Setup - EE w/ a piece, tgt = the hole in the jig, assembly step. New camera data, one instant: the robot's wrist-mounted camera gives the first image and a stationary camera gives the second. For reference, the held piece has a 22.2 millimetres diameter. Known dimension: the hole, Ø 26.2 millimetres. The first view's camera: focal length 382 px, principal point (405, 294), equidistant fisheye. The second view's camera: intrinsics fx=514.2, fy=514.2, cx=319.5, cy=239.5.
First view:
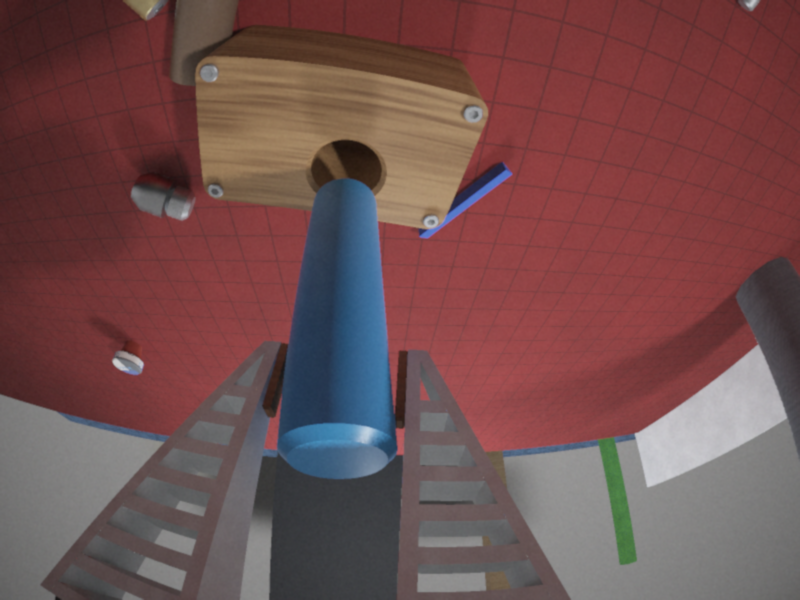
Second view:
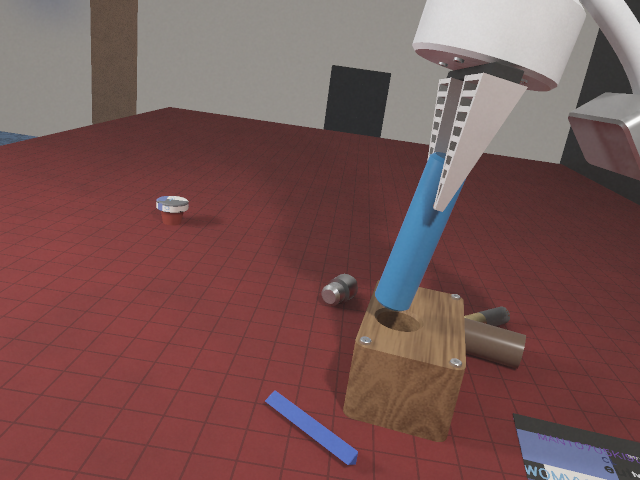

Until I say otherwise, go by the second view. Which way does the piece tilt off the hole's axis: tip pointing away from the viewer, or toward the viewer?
Away
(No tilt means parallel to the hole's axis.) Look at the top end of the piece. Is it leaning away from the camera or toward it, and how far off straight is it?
Toward the camera, 2 degrees
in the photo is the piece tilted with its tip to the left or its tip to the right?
left
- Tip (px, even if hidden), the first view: (344, 204)
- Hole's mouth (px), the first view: (345, 173)
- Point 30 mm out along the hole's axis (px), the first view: (337, 227)
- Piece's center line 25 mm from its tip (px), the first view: (342, 244)
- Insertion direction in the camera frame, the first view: [-0.03, -0.78, 0.62]
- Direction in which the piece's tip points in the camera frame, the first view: [-0.10, -0.67, 0.74]
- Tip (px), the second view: (391, 302)
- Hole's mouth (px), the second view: (398, 319)
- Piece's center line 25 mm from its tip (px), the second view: (406, 266)
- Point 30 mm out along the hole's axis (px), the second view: (408, 273)
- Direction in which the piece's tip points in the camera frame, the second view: [-0.29, 0.87, 0.39]
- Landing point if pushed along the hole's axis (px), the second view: (388, 317)
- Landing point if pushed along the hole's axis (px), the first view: (347, 187)
